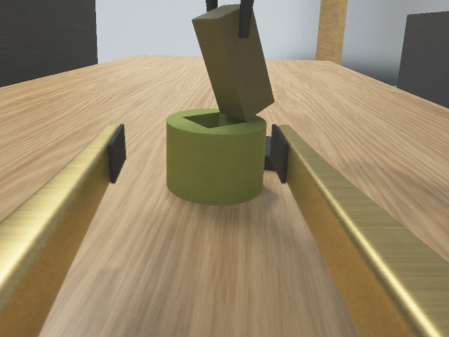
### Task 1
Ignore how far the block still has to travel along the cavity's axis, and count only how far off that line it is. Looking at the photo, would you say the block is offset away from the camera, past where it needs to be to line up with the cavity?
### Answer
Yes
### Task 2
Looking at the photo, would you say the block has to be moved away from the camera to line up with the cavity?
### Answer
No
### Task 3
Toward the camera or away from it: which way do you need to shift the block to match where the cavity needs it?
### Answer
Toward
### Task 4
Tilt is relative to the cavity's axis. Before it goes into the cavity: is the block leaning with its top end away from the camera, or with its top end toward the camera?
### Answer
toward
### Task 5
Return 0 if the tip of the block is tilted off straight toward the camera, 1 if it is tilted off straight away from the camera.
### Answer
1
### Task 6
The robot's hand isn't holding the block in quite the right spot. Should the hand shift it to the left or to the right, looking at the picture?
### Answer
It should shift it to the left.
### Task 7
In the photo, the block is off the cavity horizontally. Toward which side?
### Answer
The right side
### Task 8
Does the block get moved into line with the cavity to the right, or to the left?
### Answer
left
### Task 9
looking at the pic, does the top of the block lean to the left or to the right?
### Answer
left
